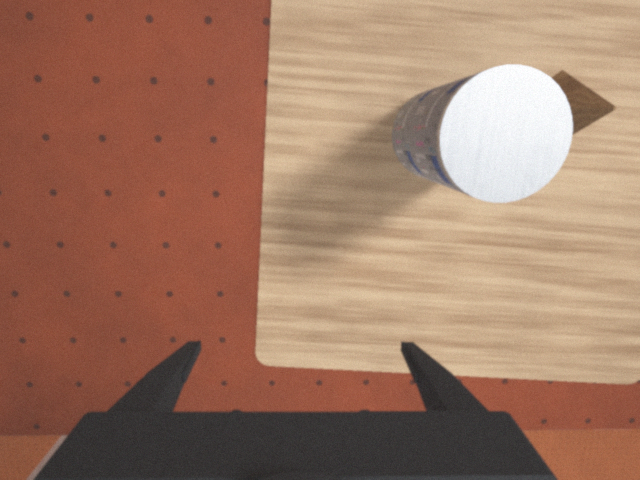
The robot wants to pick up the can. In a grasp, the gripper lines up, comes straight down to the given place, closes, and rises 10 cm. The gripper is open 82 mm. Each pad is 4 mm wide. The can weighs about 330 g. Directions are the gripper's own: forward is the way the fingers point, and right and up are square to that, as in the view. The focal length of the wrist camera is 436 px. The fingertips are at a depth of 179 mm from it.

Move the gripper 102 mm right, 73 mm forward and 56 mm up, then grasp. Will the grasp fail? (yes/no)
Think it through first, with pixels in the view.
Open fingertips: (415, 189) and (561, 191)
Their height above the table: 103 mm
Way in: clear.
The fingers overlap it by 19 mm from their tips.
They meet a corner or a slope.
That's too steep for friction to hold.
Answer: yes
